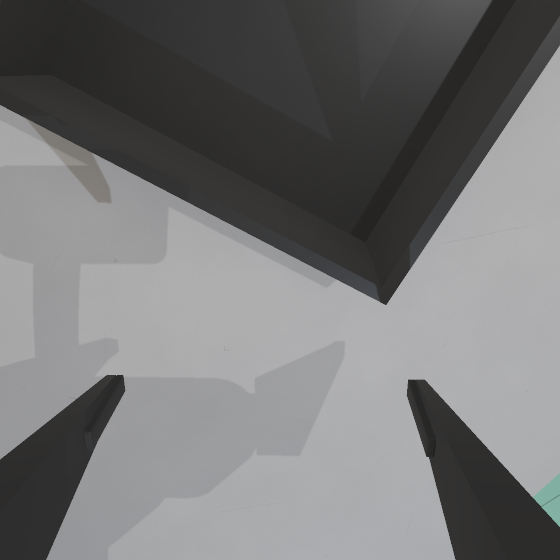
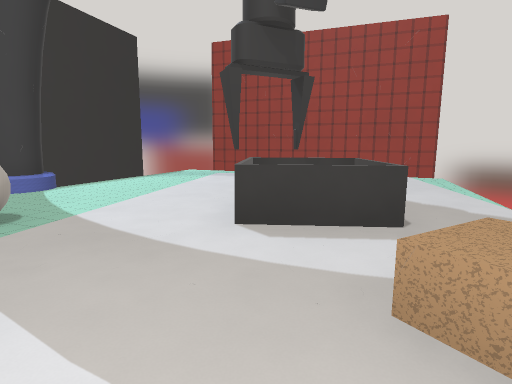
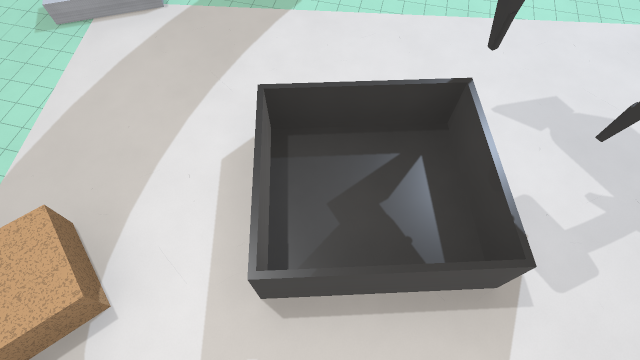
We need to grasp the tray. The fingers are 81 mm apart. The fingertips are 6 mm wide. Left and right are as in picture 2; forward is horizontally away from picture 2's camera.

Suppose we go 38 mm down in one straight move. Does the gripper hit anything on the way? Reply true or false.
false
